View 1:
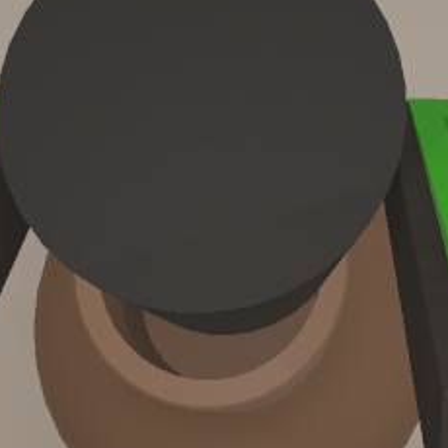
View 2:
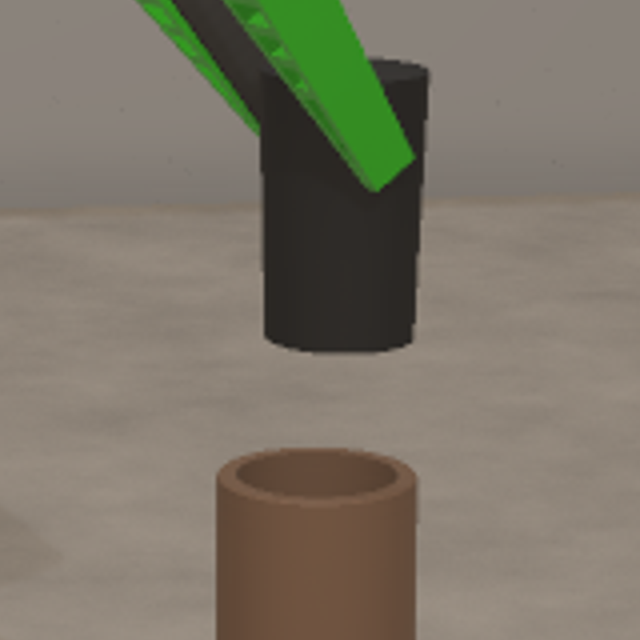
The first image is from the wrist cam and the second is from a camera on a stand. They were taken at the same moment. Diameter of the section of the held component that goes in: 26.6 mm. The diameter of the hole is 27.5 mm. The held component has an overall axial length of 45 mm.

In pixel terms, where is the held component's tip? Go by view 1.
[226, 208]

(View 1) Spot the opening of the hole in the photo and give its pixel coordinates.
[210, 260]

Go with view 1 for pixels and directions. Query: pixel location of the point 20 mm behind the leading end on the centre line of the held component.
[217, 171]

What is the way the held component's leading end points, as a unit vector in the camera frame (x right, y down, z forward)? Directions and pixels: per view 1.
[-0.02, 0.38, 0.93]

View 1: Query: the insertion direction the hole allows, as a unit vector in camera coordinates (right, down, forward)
[0.00, 0.38, 0.93]

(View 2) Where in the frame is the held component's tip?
[339, 336]

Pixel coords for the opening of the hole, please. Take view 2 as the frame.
[317, 473]

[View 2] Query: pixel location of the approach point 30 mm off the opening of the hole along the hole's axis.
[318, 300]

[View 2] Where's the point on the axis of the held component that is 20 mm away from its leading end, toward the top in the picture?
[341, 219]

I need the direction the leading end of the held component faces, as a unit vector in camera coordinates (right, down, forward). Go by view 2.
[-0.02, 0.98, 0.18]

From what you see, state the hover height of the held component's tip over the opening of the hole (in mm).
24.4

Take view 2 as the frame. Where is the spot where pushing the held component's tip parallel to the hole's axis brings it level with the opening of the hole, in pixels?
[337, 477]

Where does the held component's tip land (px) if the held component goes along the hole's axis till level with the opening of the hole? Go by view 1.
[236, 241]

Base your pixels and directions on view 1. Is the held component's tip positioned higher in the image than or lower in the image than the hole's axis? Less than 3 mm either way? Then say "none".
none

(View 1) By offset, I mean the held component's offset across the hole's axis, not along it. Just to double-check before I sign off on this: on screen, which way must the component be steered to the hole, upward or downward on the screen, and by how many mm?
Downward, 2.3 mm

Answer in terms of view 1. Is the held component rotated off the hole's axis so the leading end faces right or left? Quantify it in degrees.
1 degree left

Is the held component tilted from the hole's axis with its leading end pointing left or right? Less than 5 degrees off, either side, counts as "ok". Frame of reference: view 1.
ok

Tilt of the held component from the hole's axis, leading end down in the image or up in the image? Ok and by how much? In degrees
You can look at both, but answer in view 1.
0 degrees

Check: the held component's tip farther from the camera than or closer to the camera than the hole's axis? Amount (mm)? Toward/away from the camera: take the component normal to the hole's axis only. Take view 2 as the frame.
1.7 mm closer

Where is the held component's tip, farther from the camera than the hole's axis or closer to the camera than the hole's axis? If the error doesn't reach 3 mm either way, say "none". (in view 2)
none
